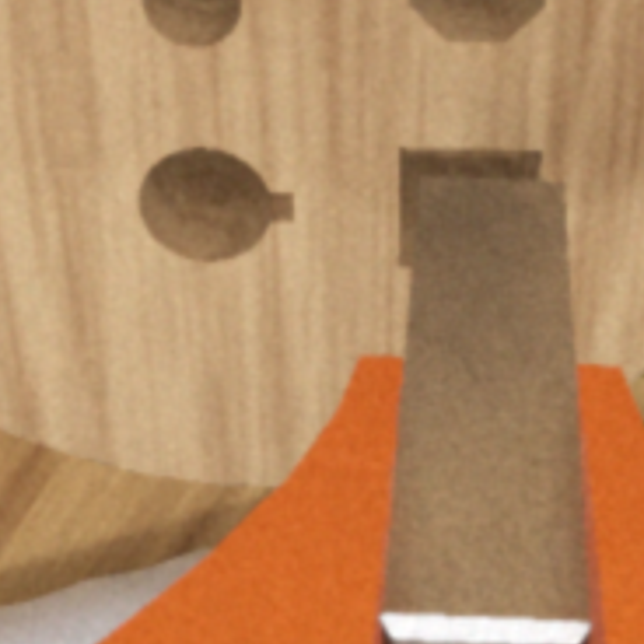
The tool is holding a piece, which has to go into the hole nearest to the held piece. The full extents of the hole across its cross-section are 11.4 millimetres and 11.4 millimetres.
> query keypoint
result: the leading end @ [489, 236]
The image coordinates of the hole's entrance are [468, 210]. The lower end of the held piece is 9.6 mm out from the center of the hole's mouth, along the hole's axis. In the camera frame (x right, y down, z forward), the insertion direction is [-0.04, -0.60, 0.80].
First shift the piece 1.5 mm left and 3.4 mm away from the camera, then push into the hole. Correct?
No. Swing the piece's back end 2° right and 3° away from the camera, pivoting on its leading end. Then make that move, and slide it straight in.
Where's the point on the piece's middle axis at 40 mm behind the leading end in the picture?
[483, 591]
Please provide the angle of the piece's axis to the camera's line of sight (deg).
30°
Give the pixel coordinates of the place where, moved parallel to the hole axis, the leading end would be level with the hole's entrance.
[484, 172]
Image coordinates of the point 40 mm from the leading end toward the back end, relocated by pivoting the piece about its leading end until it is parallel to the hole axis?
[514, 613]
